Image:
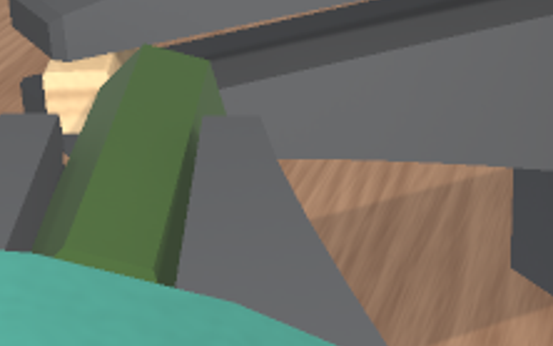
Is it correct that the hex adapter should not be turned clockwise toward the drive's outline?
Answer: Yes
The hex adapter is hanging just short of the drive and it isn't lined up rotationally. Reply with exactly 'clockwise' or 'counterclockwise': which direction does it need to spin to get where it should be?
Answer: counterclockwise
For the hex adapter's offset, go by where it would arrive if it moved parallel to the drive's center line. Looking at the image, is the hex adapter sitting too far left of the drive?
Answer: No
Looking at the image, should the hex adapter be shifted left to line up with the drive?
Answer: Yes
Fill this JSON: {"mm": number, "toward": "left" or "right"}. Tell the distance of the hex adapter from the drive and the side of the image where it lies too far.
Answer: {"mm": 8.0, "toward": "right"}
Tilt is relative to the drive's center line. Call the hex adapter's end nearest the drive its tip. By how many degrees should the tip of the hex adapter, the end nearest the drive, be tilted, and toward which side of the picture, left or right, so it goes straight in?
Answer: 2.1° to the left
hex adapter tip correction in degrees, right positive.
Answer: -2.1
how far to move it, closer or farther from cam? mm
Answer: farther, 3.0 mm
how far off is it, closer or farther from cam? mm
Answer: closer, 3.0 mm
